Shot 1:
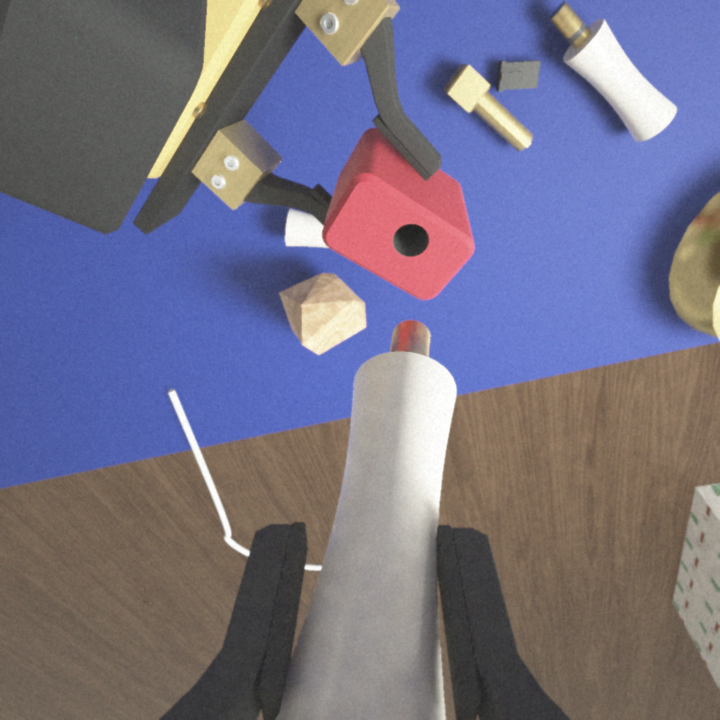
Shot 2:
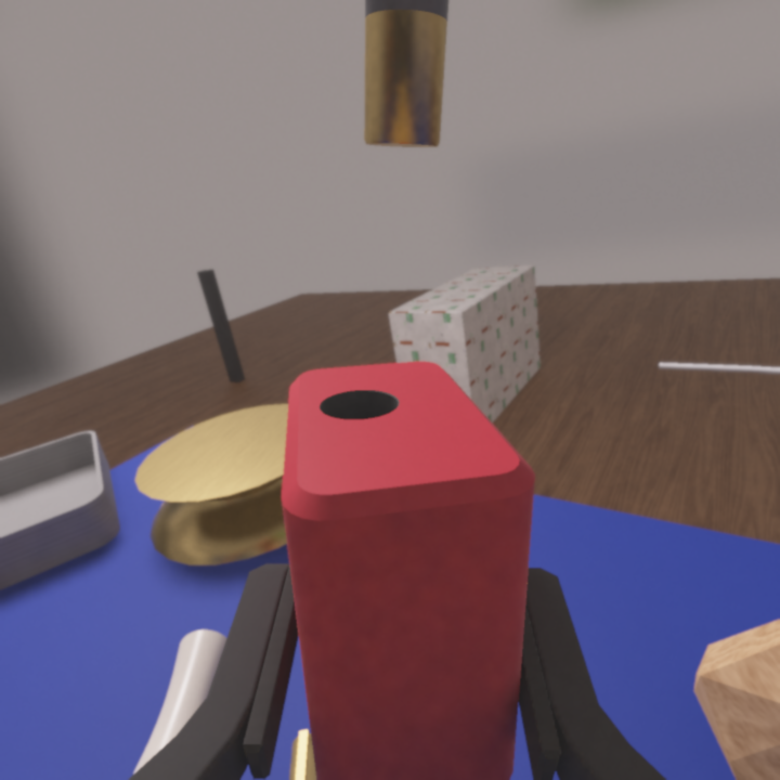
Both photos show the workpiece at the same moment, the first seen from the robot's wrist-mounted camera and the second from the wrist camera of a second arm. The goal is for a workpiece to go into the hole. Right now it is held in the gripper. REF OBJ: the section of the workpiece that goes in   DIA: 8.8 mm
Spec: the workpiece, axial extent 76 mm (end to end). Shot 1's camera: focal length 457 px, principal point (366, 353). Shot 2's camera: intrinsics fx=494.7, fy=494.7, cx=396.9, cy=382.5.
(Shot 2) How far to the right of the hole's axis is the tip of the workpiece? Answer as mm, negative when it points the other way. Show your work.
Leading end at (401, 145), hole at (359, 403)
Gap along the axis ≈ 29.9 mm
Pushed straight in, it lands at (407, 385)
Its miss has a component of 48.5 px to the right
Scale that way ≈ 7.62 px/mm
Offset = 48.5 / 7.62 = 6.4 mm
So: 6.4

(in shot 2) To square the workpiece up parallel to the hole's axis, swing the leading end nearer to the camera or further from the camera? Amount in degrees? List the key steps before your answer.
If it were straight, the workpiece would be seen about 96° from end-on
It's seen about 92° from end-on
Its back end leans 96 - 92 = 4° nearer to the camera, so its leading end points further from the camera
So: Nearer, 4 deg

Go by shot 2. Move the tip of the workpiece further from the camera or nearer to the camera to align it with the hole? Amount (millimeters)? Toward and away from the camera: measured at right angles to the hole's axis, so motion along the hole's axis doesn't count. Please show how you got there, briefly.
Shot 2: leading end at (401, 145), hole at (359, 403)
Shot 1: leading end at (411, 334), hole at (410, 240)
Let g be the gap along the axis, d the offset away from shot 2's camera, and s the offset to the right in shot 2
s ≈ 6.4 mm
In shot 2 it looks 29.8 mm out along the axis: 0.93 g + 0.37 d - 0.02 s = 29.8
In shot 1 it looks -0.1 mm across the axis (right is positive): 0.72 d - 0.69 s = -0.1
Solving: g = 29.8 mm, d = 6.0 mm
So: Nearer, 6.0 mm

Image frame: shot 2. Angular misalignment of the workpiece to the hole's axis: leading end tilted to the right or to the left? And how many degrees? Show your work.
Leading end at (401, 145)
10 mm back along its center line: (405, 43)
If it were straight, that would be at (399, 45)
The difference has a component of 5.5 px to the right
At about 9.13 px/mm, that's 5.5 / 9.13 = 0.6 mm
Its back end leans asin(0.6 / 10) = 3° that way, so its leading end points to the left
So: Left, 3 deg
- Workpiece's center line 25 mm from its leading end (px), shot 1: (400, 414)
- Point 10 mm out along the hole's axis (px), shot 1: (411, 259)
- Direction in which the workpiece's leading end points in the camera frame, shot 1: [0.16, -0.65, 0.74]
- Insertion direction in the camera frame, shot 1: [0.07, -0.66, 0.75]
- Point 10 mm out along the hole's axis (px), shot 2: (355, 325)
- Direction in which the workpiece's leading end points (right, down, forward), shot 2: [-0.03, 0.92, 0.40]
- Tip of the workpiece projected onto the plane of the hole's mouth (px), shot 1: (410, 268)
